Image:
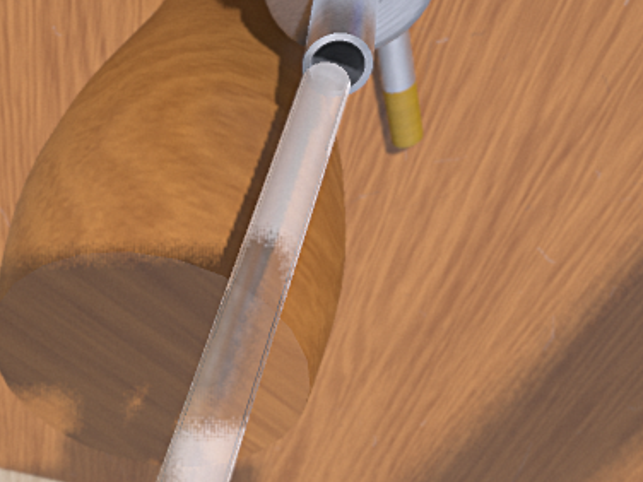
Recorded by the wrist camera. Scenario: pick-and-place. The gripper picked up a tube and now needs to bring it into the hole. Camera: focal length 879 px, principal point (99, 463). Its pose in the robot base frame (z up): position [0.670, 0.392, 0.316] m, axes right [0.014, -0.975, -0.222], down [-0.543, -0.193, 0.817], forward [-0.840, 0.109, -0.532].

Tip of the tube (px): (325, 85)
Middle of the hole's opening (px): (337, 66)
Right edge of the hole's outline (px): (364, 67)
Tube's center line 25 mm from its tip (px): (300, 160)
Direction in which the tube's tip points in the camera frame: [0.32, -0.80, 0.51]
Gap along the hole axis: 1.8 mm
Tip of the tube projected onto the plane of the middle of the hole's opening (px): (326, 80)
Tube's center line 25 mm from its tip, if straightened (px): (314, 162)
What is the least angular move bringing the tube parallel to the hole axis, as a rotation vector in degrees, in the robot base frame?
[6, 0, 0]
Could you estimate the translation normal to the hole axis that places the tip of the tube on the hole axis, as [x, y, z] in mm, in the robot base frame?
[3.4, -1.5, 0.0]
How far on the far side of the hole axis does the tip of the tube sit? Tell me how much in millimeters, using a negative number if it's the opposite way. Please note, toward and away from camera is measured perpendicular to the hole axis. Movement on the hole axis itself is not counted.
3.2
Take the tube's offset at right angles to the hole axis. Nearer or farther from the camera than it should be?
farther
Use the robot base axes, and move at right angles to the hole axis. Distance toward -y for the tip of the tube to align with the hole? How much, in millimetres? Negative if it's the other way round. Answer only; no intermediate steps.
1.5
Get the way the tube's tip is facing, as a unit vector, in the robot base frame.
[0.01, -0.11, -0.99]
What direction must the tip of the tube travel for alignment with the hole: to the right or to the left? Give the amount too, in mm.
1.8 mm right
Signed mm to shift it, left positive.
-1.8 mm
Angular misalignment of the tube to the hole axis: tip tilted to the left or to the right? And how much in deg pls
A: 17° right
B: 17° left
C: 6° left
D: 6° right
D
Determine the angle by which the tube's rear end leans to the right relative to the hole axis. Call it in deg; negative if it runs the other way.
-6
